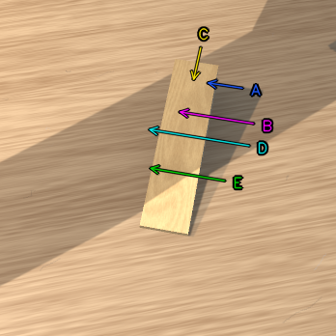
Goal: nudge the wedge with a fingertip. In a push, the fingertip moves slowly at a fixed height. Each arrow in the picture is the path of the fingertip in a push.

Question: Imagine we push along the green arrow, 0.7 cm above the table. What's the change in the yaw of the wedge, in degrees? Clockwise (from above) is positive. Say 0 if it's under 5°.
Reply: 33
